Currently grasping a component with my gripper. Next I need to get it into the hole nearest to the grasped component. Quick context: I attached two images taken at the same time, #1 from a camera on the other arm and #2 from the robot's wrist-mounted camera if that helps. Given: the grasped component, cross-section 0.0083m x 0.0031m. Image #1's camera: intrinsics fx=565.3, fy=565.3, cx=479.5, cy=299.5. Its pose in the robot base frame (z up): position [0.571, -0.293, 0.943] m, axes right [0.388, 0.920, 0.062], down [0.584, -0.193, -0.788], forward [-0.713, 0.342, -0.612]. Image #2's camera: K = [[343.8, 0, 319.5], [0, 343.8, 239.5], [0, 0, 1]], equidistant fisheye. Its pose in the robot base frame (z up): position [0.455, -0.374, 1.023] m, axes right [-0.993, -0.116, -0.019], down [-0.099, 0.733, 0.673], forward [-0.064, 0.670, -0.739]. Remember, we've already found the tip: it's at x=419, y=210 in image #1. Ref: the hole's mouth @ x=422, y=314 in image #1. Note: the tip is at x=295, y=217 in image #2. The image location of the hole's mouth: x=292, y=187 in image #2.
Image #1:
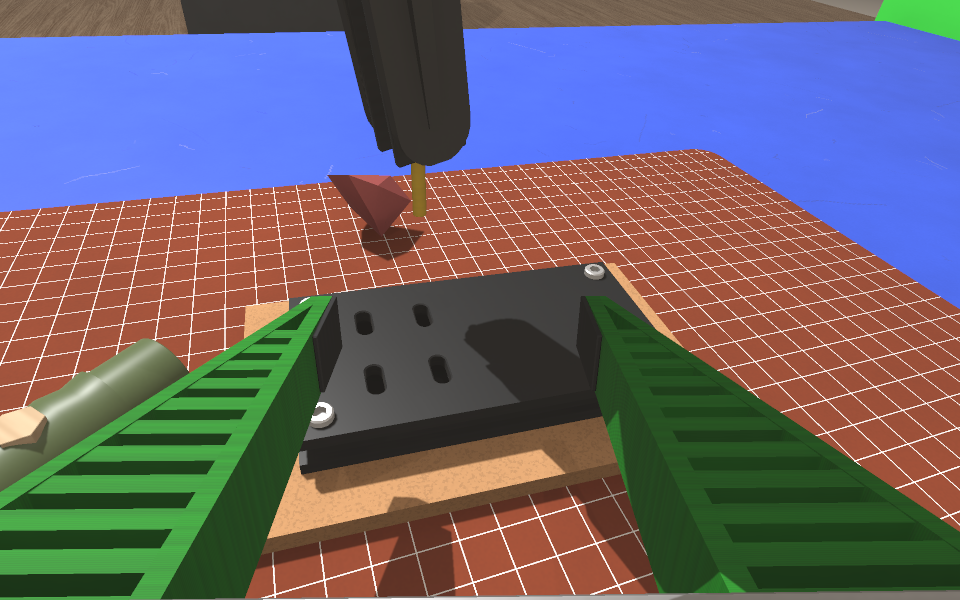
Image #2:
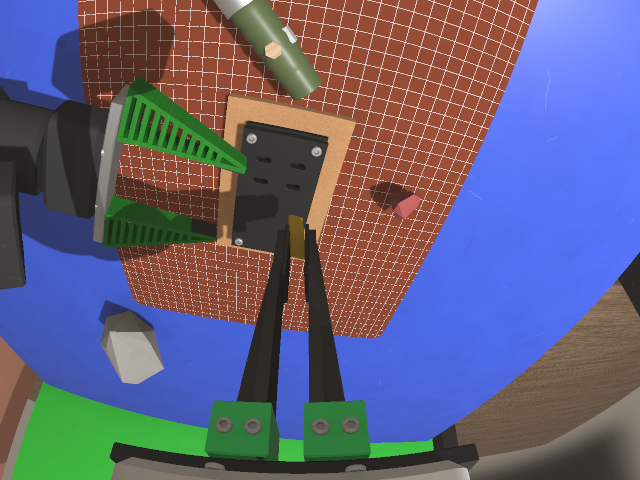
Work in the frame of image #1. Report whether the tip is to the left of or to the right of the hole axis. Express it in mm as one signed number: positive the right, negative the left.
-0.7

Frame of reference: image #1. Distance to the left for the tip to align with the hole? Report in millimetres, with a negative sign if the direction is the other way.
-0.7

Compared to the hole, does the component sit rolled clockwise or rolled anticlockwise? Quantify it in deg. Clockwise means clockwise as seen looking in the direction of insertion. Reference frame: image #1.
12 degrees clockwise

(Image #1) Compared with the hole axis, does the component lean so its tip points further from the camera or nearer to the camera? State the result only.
Nearer

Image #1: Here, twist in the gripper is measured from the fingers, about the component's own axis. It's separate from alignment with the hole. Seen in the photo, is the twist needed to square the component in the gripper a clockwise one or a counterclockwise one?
It's a counterclockwise twist.

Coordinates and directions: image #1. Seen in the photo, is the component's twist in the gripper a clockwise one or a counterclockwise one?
It's a clockwise twist.

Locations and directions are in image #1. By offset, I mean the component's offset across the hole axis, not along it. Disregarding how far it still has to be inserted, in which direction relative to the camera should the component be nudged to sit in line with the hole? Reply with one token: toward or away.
toward
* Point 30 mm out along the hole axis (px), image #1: x=422, y=214
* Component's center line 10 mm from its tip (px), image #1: x=418, y=169
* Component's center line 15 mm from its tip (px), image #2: x=296, y=236
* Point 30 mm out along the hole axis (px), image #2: x=288, y=217
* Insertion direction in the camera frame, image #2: [0.02, -0.67, 0.74]
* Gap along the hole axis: 28.8 mm
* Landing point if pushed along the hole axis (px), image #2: x=299, y=188
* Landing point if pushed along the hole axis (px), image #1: x=420, y=305
